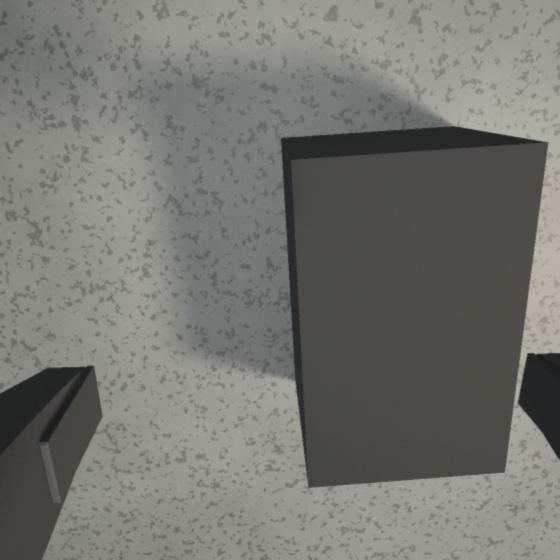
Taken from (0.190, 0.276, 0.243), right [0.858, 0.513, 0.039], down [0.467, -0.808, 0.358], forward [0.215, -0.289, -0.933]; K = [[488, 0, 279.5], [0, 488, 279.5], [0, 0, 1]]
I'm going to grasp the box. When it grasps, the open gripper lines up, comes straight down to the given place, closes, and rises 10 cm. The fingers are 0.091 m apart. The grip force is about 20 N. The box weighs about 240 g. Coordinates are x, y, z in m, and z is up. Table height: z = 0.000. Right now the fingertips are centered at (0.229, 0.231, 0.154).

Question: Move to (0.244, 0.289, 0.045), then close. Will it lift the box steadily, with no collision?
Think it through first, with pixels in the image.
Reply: Open fingertips: (280, 138) and (508, 135)
Their height above the table: 0.045 m
Way in: clear.
The fingers overlap it by 0.037 m from their tips.
Width at the pads: 0.083 m
Once gripped, the pads press on it head-on.
Weight: about 240 g
Center of mass: (386, 295), 0.068 m horizontally from the middle of where it's gripped
The pads can hold that.
Answer: Yes

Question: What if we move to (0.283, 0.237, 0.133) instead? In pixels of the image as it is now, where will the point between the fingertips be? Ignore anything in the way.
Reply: (482, 409)

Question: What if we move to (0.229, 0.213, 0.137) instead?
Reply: (268, 402)
